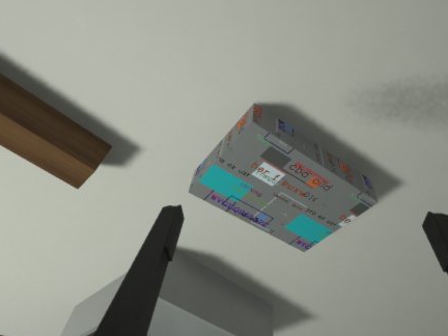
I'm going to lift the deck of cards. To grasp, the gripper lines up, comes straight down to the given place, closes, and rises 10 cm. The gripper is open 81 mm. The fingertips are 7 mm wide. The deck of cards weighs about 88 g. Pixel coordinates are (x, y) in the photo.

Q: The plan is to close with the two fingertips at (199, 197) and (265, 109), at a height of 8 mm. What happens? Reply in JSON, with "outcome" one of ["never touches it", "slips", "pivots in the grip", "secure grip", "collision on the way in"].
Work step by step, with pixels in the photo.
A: Way in: clear.
The fingers overlap it by 10 mm from their tips.
Width at the pads: 65 mm
Once gripped, the pads press on it head-on.
Weight: about 88 g
Center of mass: (281, 185), 38 mm horizontally from the middle of where it's gripped
The pads can hold that.
Answer: {"outcome": "secure grip"}
